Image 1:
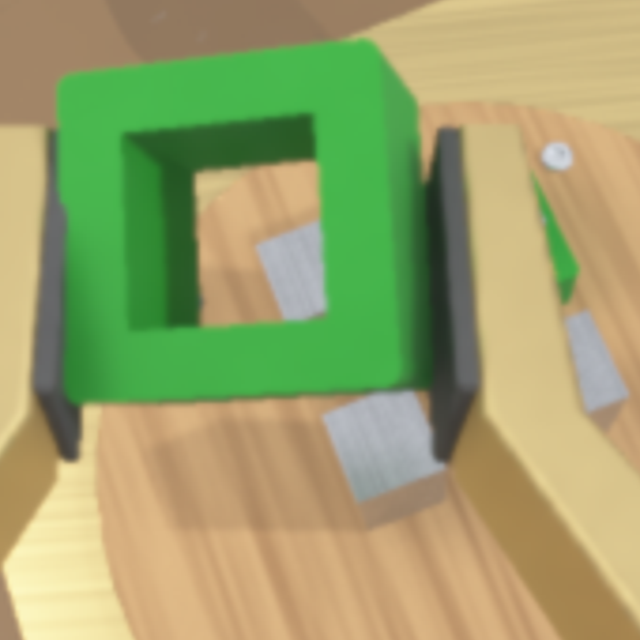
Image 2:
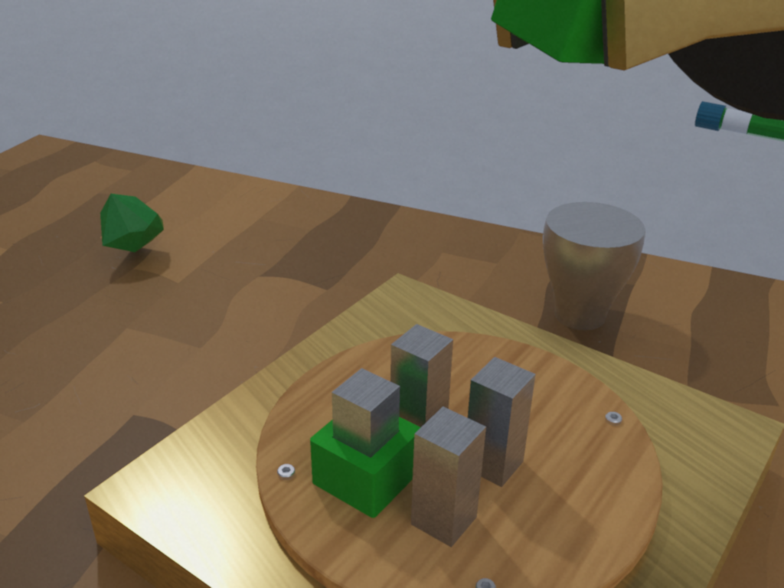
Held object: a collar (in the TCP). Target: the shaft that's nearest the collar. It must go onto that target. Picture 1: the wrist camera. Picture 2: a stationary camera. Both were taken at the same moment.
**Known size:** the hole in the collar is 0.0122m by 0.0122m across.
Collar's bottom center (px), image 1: [282, 250]
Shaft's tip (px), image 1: [383, 441]
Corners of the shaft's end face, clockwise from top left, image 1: [322, 414], [409, 380], [446, 468], [357, 503]
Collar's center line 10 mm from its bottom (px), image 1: [244, 233]
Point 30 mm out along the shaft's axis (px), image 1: [372, 390]
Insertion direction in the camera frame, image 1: [0.13, 0.34, 0.93]
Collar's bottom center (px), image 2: [560, 42]
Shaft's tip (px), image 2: [503, 376]
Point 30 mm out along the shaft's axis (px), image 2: [515, 273]
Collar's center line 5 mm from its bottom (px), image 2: [570, 16]
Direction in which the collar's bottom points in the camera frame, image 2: [-0.25, 0.80, 0.54]
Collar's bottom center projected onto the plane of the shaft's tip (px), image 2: [517, 383]
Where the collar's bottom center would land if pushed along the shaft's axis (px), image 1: [351, 451]
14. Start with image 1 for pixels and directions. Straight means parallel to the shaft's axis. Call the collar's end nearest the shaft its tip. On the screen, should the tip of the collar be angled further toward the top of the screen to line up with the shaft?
No
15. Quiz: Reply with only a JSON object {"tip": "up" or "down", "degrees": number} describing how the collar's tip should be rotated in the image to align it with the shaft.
{"tip": "down", "degrees": 11}
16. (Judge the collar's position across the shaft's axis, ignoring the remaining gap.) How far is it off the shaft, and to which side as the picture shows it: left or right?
4.0 mm to the left
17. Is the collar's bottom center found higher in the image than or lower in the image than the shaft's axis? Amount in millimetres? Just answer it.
1.2 mm lower
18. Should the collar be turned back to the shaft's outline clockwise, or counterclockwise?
counterclockwise
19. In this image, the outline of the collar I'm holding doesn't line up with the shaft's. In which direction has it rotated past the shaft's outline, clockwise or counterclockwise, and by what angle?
Clockwise, 20°.
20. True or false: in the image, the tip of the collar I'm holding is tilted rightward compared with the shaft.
True
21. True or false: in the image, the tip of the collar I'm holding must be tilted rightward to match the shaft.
False
